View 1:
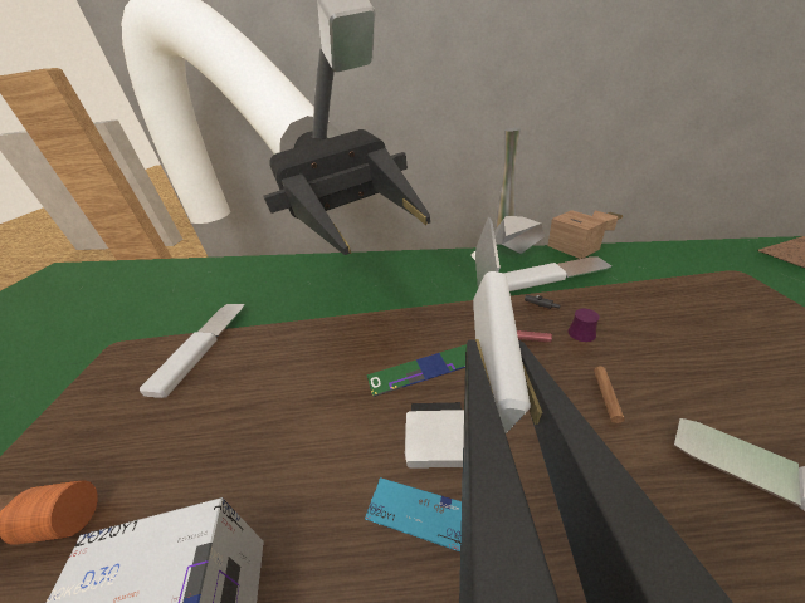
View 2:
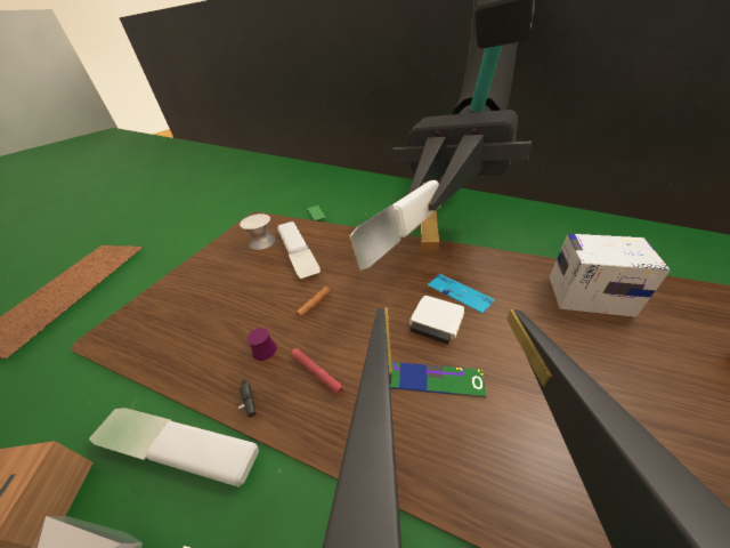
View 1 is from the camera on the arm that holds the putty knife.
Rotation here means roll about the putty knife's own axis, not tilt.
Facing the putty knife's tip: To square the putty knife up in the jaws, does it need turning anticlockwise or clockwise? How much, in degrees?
clockwise, 9 deg
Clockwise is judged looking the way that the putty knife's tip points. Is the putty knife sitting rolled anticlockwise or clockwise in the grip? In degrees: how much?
clockwise, 9 deg
